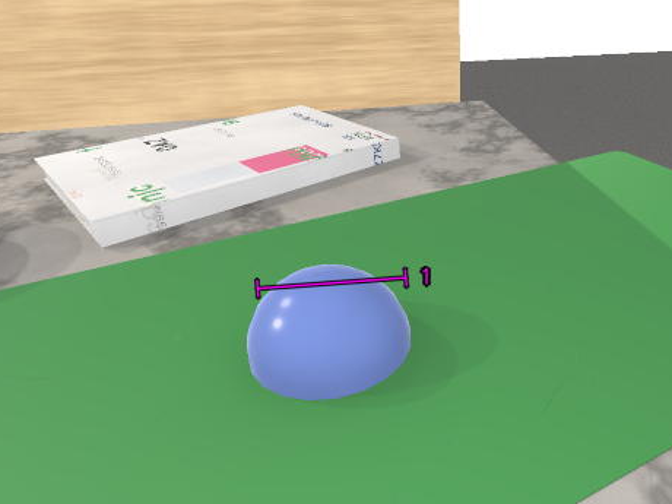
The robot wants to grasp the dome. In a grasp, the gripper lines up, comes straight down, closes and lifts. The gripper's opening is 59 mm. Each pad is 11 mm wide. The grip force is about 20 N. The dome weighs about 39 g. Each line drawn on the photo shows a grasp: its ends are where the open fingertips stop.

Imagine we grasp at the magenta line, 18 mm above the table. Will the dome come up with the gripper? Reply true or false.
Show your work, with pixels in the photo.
Open fingertips: (257, 288) and (405, 277)
Way in: clear.
The fingers overlap it by 11 mm from their tips.
They meet a corner or a slope.
That's too steep for friction to hold.
Answer: false
